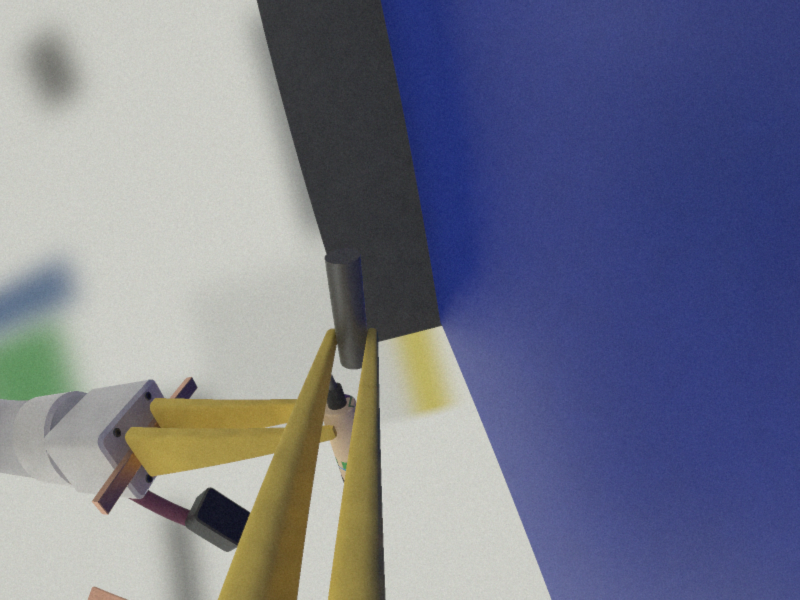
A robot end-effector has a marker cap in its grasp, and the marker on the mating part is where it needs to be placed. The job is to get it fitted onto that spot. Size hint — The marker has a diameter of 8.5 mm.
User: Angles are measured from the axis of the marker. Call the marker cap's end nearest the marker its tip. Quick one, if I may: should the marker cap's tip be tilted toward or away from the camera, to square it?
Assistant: Toward
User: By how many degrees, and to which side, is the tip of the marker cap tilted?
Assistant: 4° to the left
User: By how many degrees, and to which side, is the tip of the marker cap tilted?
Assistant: 4° to the left
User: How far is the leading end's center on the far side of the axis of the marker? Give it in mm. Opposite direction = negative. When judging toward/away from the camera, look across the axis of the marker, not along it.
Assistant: -3.2
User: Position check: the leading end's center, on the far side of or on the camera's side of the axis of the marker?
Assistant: camera's side
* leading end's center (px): [355, 359]
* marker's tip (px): [329, 375]
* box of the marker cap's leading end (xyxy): [340, 350, 370, 370]
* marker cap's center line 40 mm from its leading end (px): [344, 271]
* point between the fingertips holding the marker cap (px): [352, 333]
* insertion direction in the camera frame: [0.15, 0.91, 0.38]
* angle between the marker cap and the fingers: 90°
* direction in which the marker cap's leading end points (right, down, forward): [0.03, 0.84, 0.54]
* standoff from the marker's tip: 6.3 mm
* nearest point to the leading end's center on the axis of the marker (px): [326, 363]
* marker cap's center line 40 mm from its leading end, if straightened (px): [334, 265]
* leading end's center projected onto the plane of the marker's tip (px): [358, 373]
